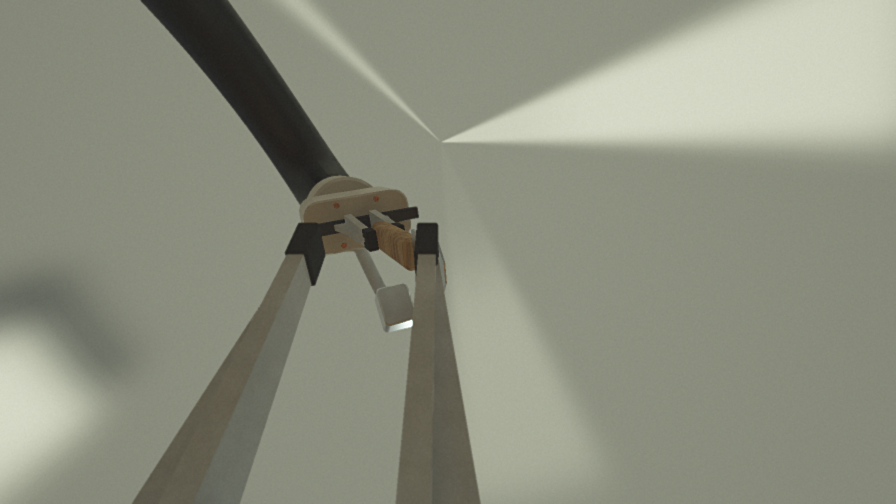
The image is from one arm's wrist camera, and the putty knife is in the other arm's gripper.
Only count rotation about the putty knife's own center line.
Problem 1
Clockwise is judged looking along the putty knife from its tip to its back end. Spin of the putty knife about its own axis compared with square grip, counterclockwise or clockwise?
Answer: clockwise
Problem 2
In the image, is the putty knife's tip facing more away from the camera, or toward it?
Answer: toward
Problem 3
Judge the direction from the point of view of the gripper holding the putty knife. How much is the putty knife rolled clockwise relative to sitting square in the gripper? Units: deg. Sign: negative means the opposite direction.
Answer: -3
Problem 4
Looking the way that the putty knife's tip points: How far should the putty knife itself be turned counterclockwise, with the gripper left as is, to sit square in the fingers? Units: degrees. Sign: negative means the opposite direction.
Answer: -3
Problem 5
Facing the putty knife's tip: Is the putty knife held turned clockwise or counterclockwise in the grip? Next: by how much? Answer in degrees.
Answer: clockwise, 3°
